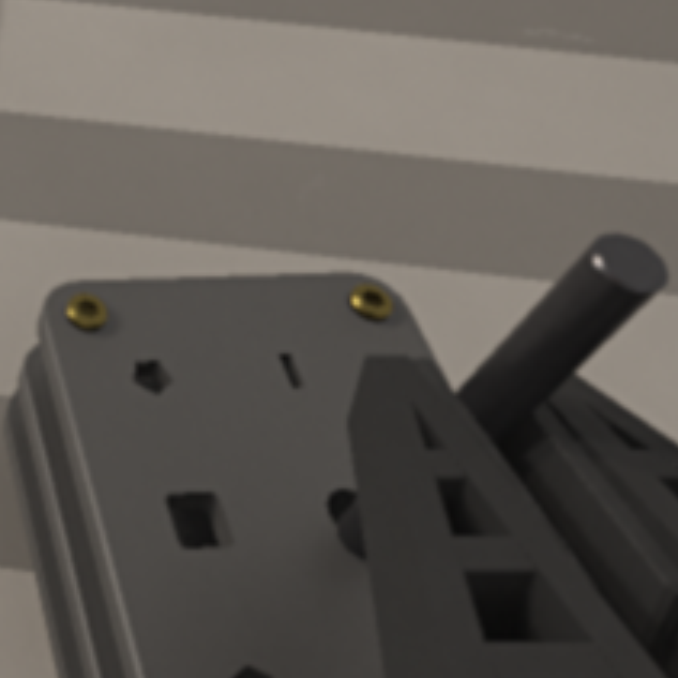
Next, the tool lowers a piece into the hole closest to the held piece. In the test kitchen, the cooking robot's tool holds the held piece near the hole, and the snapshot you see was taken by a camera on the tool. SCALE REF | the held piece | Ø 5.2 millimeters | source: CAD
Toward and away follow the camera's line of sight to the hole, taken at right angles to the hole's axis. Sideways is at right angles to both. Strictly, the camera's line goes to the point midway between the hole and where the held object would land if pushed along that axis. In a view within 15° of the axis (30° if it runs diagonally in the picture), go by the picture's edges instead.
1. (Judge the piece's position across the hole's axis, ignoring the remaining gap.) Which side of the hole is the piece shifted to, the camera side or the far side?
The camera side, 2.1 mm.

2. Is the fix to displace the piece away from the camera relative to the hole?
Yes

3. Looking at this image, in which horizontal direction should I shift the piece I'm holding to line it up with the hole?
To the left.

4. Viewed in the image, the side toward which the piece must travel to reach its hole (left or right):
Left

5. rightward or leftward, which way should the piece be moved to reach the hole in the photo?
leftward

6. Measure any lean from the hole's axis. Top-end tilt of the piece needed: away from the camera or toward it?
The top end needs tilting 4.0° away from the camera.
